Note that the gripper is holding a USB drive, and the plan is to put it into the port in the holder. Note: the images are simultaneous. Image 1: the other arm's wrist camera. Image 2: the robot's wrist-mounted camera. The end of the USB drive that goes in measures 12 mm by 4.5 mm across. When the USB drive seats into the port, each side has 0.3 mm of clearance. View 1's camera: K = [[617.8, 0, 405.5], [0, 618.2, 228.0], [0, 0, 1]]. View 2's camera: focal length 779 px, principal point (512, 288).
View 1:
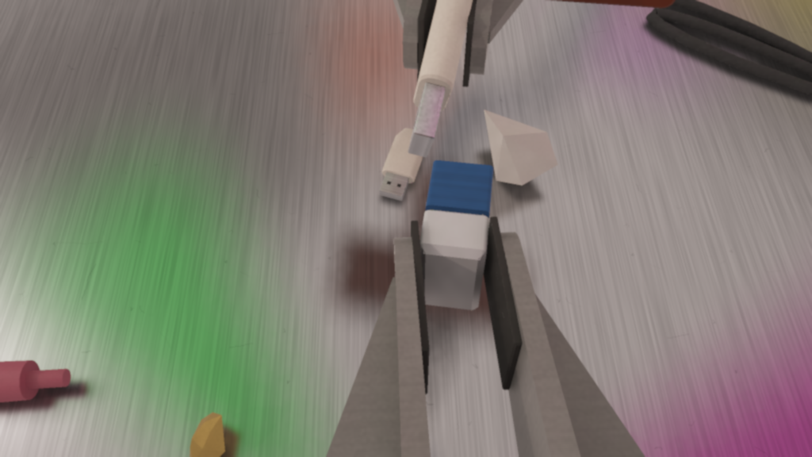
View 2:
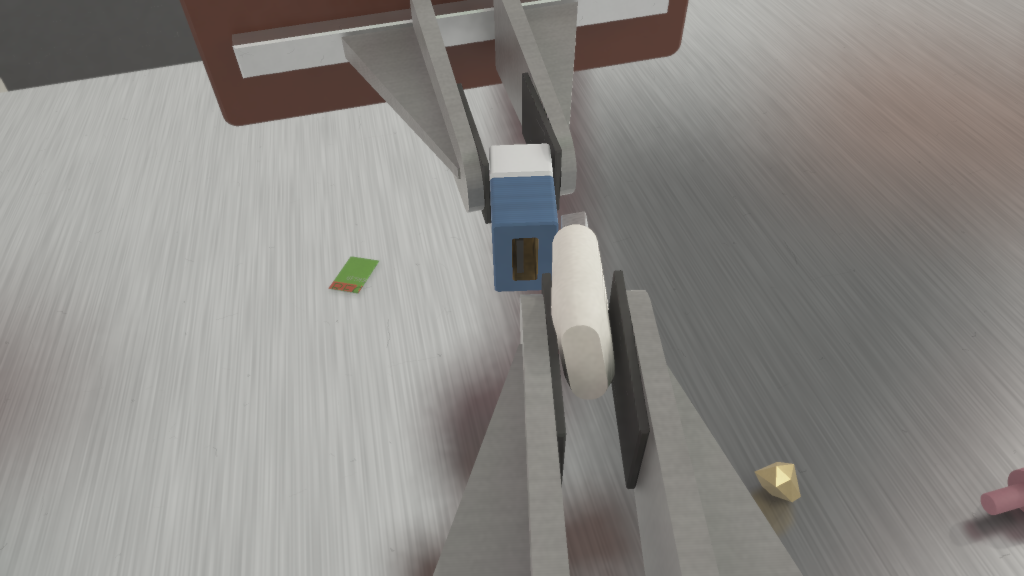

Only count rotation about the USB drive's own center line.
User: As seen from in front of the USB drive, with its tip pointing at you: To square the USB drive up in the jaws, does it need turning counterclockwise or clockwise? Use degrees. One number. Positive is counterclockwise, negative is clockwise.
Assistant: 10
